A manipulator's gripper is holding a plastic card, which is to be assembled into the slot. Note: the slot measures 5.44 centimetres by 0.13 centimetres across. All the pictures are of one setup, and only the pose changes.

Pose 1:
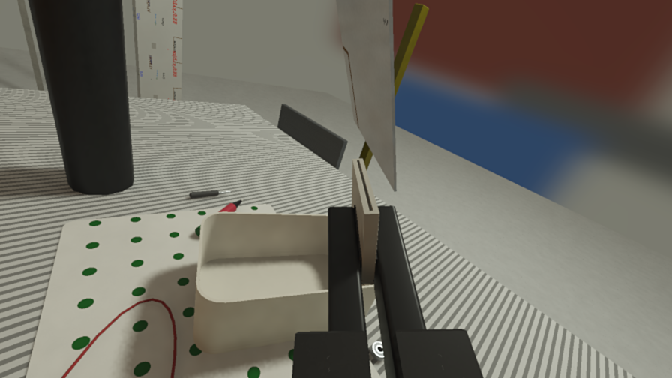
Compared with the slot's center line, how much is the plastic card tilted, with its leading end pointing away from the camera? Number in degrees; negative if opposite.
+20

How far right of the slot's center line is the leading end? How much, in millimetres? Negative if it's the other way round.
+3

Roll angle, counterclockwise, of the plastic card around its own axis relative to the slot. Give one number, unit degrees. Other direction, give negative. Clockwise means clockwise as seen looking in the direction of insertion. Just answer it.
+11

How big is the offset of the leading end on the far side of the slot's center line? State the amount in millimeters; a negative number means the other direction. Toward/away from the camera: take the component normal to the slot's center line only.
-3
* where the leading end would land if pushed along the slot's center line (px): [370, 183]

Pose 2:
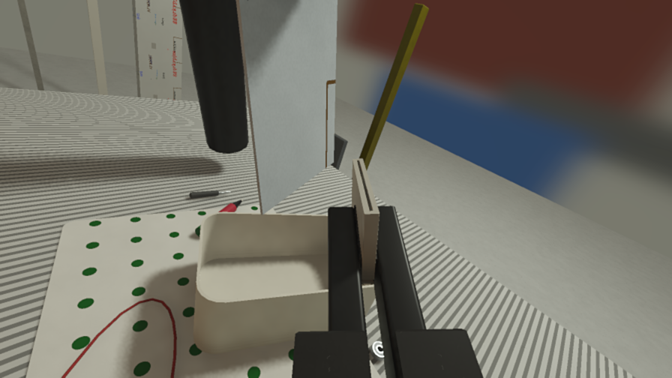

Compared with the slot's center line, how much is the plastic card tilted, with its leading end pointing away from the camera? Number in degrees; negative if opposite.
-2

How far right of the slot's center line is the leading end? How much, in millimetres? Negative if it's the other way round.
-26

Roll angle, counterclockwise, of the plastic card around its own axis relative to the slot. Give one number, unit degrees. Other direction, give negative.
-25

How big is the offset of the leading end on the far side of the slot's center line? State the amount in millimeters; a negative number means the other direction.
-23
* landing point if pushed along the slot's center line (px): [306, 205]

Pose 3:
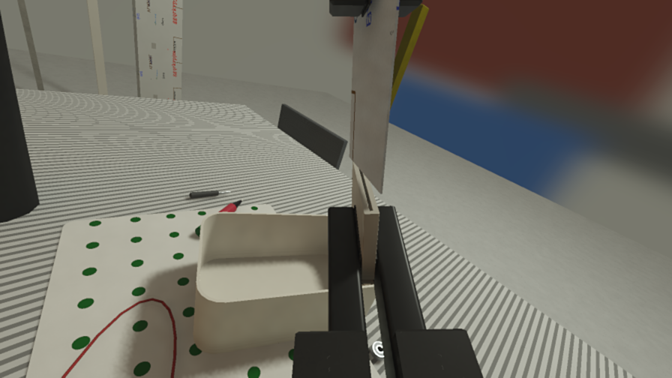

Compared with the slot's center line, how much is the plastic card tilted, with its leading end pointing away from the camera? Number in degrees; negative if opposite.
-5

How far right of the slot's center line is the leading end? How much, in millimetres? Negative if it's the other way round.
0

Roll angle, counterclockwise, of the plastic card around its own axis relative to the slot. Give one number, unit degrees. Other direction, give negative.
+9

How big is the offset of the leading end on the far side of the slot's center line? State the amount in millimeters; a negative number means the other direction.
+4
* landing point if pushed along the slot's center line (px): [362, 177]
